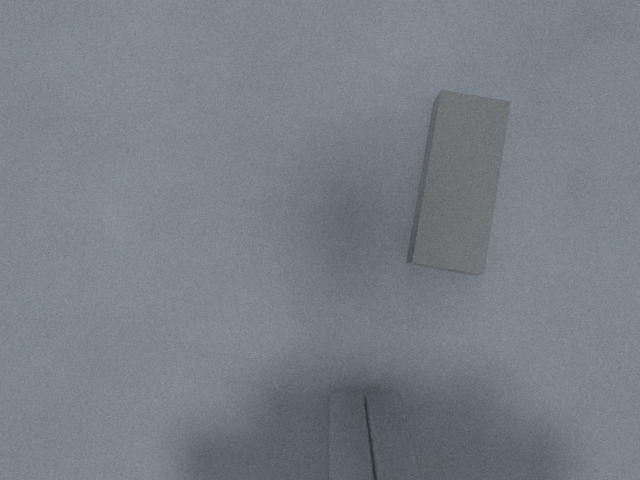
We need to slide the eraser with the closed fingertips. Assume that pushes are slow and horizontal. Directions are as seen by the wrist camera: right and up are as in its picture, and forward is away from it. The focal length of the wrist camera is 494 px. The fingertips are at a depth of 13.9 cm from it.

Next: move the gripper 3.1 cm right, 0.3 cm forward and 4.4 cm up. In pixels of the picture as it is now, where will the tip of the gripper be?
(471, 250)

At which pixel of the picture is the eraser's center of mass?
(457, 184)

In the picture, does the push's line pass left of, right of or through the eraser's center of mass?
Right of it

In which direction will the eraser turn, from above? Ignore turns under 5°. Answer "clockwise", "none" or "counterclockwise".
counterclockwise
